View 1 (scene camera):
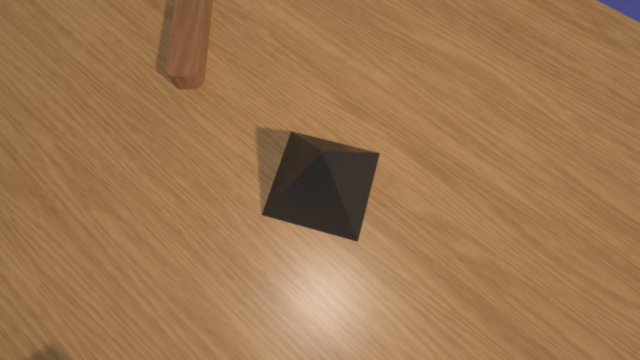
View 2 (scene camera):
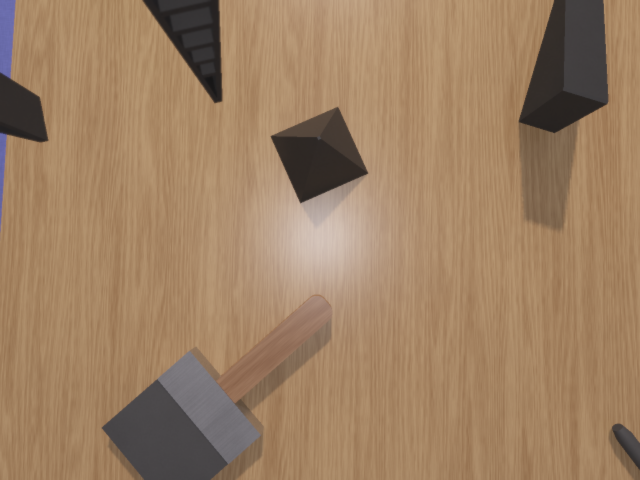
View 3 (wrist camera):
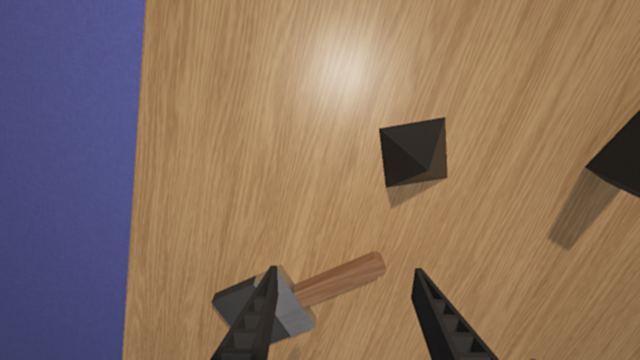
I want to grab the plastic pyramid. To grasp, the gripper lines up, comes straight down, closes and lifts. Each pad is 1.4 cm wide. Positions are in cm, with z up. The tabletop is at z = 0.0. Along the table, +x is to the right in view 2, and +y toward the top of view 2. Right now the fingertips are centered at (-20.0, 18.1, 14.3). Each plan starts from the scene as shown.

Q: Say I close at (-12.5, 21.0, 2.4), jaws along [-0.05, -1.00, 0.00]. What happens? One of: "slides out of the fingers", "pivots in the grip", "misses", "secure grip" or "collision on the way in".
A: slides out of the fingers

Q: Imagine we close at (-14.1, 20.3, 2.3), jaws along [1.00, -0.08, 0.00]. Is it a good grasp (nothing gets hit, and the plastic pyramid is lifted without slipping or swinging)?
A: No

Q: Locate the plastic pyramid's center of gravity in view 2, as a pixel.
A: (319, 150)

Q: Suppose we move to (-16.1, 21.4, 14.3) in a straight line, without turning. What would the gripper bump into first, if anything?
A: Nothing

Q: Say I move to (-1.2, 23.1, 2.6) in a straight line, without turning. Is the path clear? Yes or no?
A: No
